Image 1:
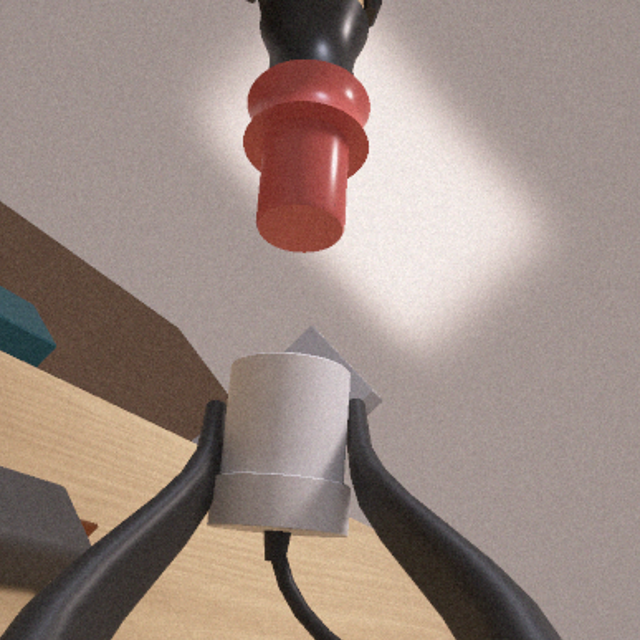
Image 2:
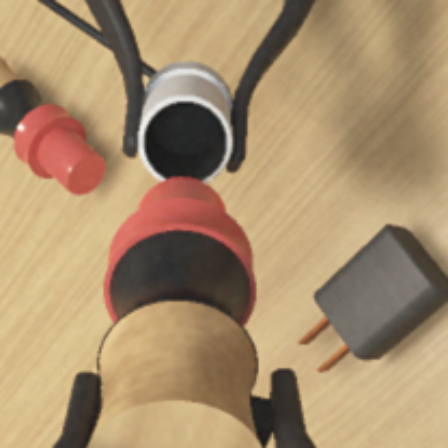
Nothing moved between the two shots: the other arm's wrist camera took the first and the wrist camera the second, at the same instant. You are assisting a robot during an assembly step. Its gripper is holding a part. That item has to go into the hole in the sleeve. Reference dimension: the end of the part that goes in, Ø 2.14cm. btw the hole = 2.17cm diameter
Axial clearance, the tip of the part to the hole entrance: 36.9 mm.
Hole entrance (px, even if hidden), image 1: (290, 370)
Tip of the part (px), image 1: (300, 230)
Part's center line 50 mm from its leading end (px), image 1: (311, 63)
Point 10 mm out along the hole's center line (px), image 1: (294, 327)
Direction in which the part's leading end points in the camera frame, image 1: [-0.06, 0.95, -0.29]
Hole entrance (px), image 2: (185, 143)
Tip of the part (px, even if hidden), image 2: (182, 217)
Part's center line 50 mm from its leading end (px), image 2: (178, 334)
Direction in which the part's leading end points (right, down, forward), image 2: [0.01, -0.58, 0.81]
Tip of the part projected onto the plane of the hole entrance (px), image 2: (184, 166)
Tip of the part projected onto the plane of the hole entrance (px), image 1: (287, 378)
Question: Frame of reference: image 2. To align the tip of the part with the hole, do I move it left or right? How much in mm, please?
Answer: 0.0 mm
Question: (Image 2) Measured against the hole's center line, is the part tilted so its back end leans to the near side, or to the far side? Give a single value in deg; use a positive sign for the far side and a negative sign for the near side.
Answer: 4
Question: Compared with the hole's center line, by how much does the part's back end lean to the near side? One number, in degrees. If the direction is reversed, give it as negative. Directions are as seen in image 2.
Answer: -4
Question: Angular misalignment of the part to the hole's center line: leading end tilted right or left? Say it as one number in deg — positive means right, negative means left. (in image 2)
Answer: 0
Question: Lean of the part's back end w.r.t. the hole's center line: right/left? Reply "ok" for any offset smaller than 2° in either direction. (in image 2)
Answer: ok
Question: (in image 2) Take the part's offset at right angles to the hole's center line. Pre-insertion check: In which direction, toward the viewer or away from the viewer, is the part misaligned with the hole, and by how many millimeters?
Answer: Away from the viewer, 6.3 mm
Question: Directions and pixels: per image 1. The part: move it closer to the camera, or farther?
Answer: Closer
